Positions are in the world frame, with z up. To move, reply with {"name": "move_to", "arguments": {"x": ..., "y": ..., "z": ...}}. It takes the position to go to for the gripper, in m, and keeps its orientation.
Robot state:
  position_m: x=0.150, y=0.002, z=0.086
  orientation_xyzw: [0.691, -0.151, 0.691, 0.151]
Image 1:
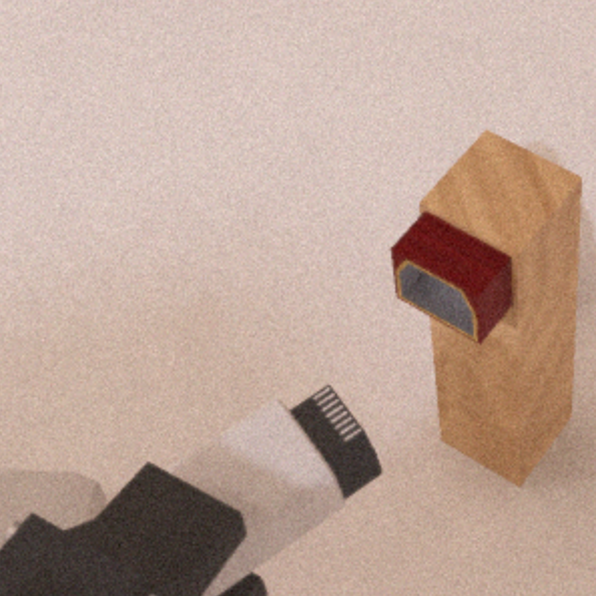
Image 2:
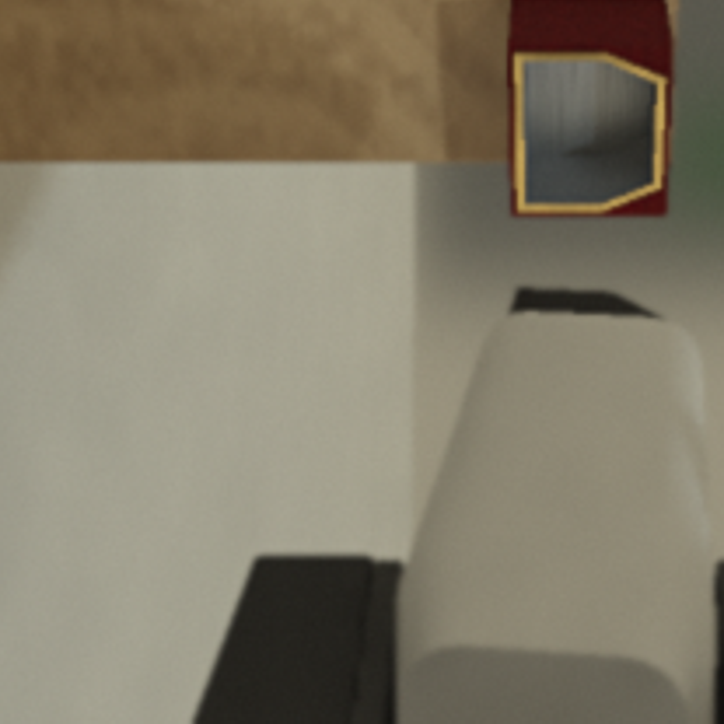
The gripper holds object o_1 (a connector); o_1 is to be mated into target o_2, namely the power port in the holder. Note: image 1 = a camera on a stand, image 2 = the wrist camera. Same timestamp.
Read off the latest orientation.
[0.691, -0.151, 0.691, 0.151]
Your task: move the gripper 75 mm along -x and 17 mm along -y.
{"name": "move_to", "arguments": {"x": 0.075, "y": -0.015, "z": 0.086}}
